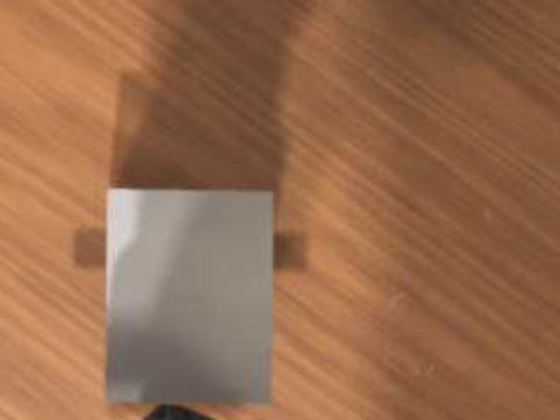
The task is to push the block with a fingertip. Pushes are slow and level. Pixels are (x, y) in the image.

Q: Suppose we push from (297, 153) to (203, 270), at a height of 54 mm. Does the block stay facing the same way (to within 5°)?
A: Yes.
